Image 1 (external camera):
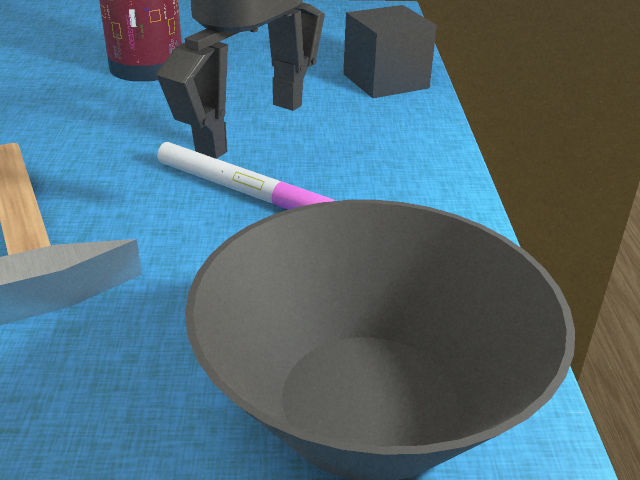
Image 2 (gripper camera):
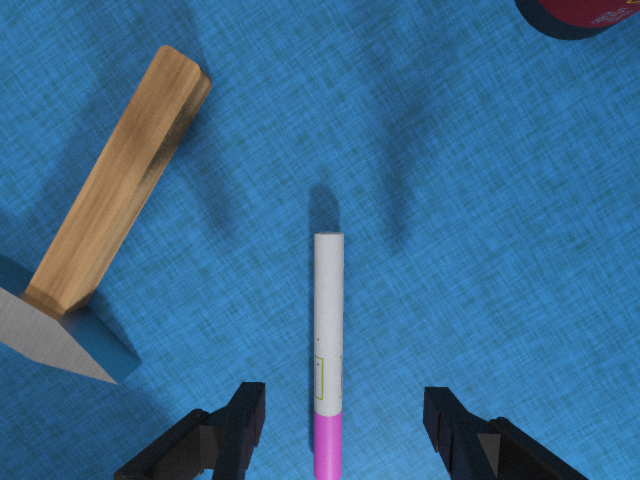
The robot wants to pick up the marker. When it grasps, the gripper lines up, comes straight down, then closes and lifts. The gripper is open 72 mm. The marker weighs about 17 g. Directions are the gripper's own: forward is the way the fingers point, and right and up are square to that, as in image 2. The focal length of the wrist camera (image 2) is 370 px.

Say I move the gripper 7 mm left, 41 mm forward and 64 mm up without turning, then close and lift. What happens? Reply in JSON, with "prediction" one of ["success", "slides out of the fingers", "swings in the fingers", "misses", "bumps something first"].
{"prediction": "success"}
